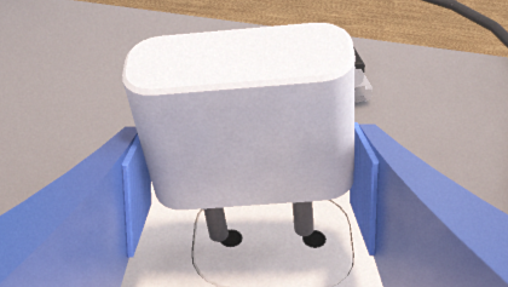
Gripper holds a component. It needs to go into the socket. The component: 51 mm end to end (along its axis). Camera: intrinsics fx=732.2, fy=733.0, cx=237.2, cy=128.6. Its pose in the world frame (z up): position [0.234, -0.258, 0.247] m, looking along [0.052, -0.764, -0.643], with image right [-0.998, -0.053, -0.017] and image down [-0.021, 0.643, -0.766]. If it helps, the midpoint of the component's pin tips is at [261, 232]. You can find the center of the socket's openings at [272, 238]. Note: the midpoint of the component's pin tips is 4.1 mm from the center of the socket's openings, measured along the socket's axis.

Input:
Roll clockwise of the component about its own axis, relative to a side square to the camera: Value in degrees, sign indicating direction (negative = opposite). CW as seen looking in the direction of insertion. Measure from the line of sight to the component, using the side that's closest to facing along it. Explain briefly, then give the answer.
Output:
Across its tip, its midline runs from [209, 236] to [313, 229]
Square to the camera, that would run from [209, 239] to [313, 225]
So it's rolled about 5° clockwise
=> 5

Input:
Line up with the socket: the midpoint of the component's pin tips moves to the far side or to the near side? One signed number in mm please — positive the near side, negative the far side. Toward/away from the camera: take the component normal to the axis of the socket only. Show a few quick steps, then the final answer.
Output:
Tip at [261, 232], socket at [272, 238]
Gap along the axis ≈ 4.1 mm
Pushed straight in, it lands at [261, 244]
Its miss has a component of 6.5 px to the near side
Scale that way ≈ 3.36 px/mm
Offset = 6.5 / 3.36 = 1.9 mm
=> -1.9

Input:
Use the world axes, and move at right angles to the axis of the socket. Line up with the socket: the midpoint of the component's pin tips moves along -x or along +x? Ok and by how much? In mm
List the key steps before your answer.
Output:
Move right ≈ 2.5 mm, along [-1.00, -0.01, 0.00]
Move to the far side ≈ 1.9 mm, along [0.01, -1.00, 0.00]
x: 2.5 × -1.0 + 1.9 × 0.01 = -2.5 mm
=> -x, 2.5 mm

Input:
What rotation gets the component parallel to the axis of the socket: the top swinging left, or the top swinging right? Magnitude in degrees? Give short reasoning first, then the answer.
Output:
Tip at [261, 232]
50 mm back along its center line: [237, 57]
If it were straight, that would be at [262, 43]
The difference has a component of 24.8 px left
At about 5.66 px/mm, that's 24.8 / 5.66 = 4.4 mm
Its top leans asin(4.4 / 50) = 5° that way, so its tip points right
=> Right, 5°

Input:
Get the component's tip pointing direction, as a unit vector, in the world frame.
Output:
[-0.09, -0.08, -0.99]

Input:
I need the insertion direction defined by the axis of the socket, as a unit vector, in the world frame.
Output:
[0.00, 0.00, -1.00]

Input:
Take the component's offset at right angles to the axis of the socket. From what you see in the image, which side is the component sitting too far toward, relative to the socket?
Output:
The left

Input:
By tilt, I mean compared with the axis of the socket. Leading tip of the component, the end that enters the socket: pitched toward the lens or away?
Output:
Away

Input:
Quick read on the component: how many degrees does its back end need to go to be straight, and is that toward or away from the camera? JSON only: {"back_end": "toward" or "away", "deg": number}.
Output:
{"back_end": "away", "deg": 5}

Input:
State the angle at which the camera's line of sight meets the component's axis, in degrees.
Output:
38°

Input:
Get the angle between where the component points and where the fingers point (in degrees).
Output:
61°
